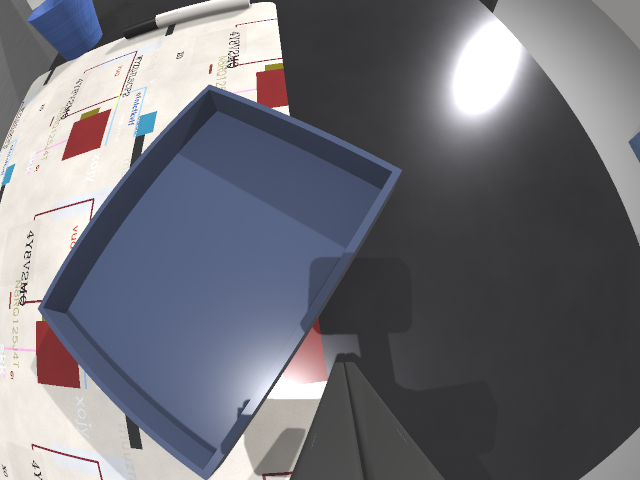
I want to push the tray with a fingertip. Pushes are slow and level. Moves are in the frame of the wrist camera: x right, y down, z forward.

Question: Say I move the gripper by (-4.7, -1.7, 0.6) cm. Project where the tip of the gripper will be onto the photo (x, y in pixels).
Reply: (237, 323)

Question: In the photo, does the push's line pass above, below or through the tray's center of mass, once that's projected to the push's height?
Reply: Below it

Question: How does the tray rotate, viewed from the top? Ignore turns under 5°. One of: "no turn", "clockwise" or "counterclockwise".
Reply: clockwise
